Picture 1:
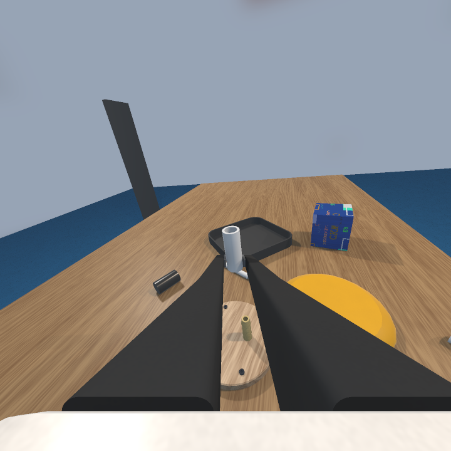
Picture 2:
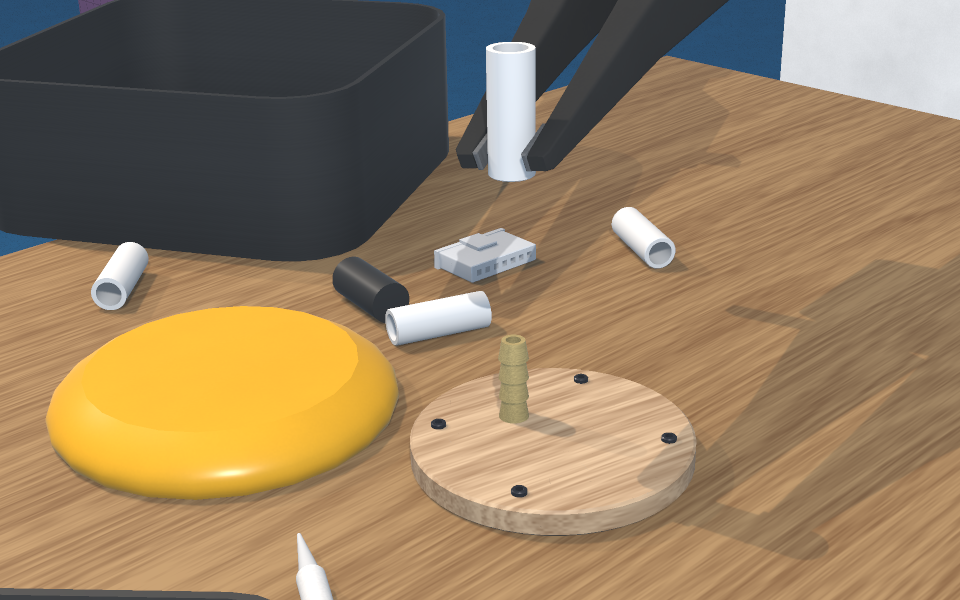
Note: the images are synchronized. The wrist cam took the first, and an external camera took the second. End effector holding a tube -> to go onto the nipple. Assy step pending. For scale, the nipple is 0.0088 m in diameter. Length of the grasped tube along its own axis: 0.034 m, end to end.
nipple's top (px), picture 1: [245, 318]
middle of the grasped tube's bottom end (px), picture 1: [235, 267]
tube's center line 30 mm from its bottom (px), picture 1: [231, 234]
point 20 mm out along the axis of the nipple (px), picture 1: [243, 302]
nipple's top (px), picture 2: [513, 339]
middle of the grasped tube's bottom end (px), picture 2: [511, 174]
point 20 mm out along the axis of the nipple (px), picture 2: [512, 275]
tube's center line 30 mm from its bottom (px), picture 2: [510, 63]
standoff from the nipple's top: 52.5 mm
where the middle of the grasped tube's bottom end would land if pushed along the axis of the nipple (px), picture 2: [513, 351]
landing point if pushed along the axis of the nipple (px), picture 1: [241, 312]
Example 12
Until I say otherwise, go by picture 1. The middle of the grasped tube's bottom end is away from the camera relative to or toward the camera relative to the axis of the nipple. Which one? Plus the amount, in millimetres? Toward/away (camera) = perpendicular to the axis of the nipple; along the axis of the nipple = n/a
away, 6.4 mm
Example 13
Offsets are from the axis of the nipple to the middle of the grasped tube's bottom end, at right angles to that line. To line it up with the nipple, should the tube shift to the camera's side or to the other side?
the camera's side
